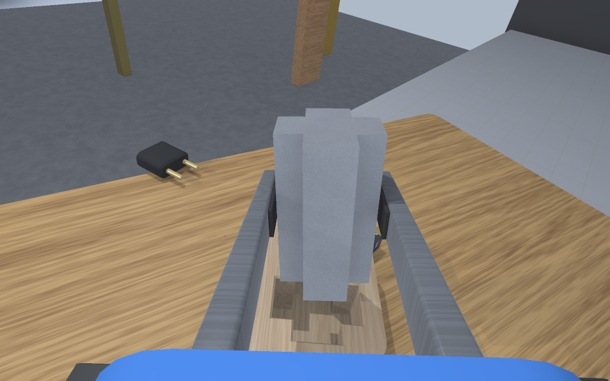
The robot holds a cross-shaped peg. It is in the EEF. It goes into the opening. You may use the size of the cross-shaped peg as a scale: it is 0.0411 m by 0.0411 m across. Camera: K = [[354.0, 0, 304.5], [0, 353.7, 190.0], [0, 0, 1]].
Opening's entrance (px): (317, 299)
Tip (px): (324, 268)
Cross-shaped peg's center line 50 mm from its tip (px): (327, 178)
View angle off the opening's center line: 35°
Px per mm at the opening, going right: 1.9
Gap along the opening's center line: 24.2 mm
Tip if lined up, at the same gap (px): (324, 270)
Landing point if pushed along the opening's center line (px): (317, 297)
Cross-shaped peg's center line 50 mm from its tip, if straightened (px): (342, 187)
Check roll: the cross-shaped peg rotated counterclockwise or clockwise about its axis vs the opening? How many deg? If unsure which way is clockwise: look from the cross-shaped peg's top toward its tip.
Clockwise, 1°
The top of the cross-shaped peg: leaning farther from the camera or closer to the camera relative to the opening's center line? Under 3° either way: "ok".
Farther
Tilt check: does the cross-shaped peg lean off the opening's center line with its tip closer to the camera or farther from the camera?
Closer
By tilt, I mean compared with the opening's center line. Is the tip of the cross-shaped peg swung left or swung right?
It's swung right.
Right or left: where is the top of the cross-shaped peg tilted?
left
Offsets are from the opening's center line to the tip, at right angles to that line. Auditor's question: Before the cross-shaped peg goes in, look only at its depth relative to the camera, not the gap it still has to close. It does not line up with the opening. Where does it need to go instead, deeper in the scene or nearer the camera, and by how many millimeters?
Nearer the camera, 1.4 mm
